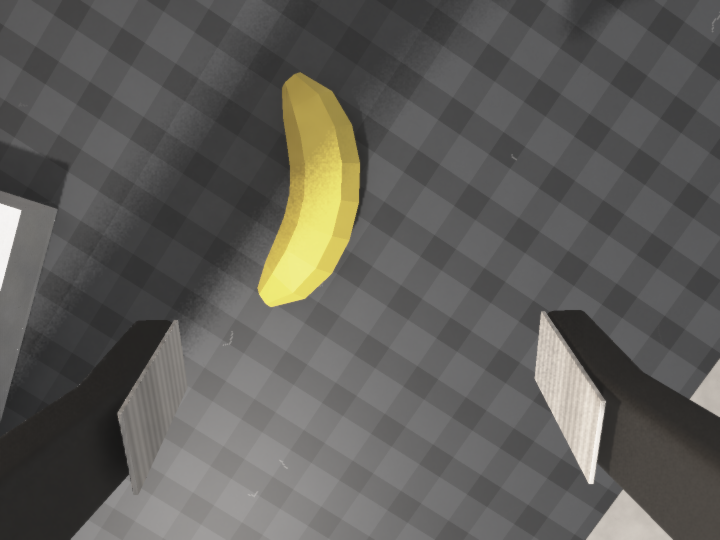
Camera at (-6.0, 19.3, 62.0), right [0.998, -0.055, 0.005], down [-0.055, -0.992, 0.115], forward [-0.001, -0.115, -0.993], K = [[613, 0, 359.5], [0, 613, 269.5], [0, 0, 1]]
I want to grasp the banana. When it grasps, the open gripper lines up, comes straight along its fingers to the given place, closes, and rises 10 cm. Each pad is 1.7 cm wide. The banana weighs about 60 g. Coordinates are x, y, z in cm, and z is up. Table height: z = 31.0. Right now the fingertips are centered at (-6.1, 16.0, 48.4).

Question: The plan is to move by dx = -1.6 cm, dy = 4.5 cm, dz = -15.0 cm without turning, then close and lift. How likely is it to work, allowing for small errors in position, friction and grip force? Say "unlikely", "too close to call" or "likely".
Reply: too close to call

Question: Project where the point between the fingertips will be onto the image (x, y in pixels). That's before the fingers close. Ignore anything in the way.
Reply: (319, 176)

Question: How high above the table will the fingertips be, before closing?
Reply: 2.5 cm

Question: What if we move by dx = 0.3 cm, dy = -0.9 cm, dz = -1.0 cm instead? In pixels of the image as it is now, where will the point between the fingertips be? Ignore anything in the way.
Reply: (374, 374)

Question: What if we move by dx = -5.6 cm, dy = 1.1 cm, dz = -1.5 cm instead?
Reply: (132, 304)
